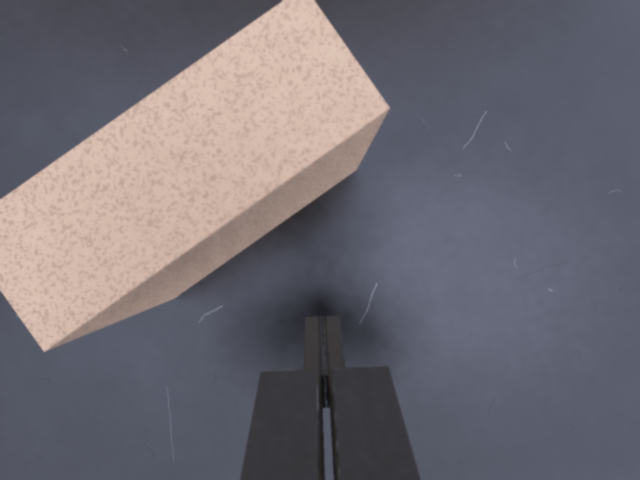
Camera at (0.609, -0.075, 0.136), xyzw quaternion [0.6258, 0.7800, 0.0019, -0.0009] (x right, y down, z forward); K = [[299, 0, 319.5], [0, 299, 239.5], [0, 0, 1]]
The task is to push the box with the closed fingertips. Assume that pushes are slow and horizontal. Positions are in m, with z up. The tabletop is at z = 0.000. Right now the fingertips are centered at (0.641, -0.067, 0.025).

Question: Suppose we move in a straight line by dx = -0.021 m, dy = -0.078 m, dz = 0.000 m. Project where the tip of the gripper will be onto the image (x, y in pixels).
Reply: (129, 228)

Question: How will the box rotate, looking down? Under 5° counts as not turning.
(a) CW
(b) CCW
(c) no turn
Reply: a

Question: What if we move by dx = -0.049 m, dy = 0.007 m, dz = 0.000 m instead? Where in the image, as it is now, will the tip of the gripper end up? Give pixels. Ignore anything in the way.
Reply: (369, 206)

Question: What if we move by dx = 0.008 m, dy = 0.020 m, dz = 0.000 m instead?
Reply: (371, 362)
